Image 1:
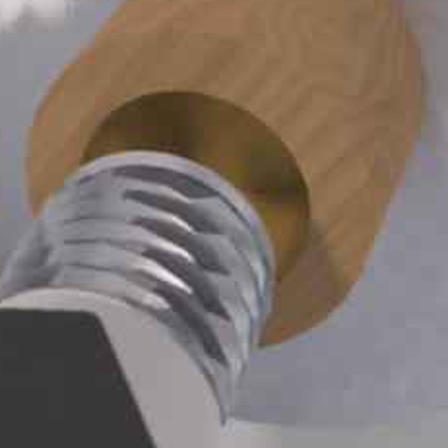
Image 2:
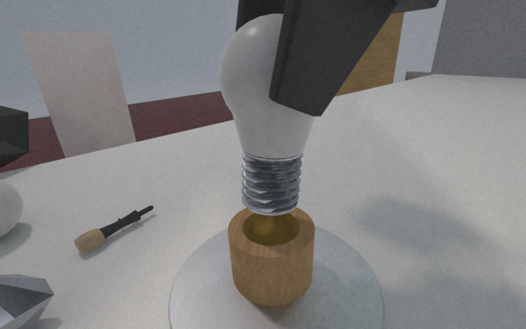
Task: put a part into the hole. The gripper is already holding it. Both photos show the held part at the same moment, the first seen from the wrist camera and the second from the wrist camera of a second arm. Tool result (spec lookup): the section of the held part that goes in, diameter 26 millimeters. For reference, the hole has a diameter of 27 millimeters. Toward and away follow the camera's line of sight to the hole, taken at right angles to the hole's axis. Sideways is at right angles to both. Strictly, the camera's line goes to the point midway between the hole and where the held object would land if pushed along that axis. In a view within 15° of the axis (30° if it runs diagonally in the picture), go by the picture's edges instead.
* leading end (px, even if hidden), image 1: [157, 255]
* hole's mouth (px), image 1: [191, 203]
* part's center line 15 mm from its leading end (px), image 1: [116, 340]
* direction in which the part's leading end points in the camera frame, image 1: [0.33, -0.65, 0.68]
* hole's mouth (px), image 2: [271, 225]
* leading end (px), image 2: [270, 201]
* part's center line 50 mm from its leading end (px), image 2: [275, 86]
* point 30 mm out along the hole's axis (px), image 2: [269, 167]
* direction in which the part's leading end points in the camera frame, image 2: [-0.03, 0.92, 0.39]
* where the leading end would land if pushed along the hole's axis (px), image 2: [270, 224]
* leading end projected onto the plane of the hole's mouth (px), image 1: [195, 194]
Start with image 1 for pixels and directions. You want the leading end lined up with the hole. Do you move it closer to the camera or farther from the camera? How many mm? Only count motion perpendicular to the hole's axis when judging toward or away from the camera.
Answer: farther, 1.3 mm
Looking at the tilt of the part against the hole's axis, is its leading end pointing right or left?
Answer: left
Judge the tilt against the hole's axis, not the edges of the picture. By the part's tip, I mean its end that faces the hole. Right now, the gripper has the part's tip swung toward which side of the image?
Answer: Left
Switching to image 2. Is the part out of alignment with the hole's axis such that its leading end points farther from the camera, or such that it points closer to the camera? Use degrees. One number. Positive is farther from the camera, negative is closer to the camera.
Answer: -1
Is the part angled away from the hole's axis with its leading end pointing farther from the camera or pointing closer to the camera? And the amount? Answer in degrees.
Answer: closer, 1 degree
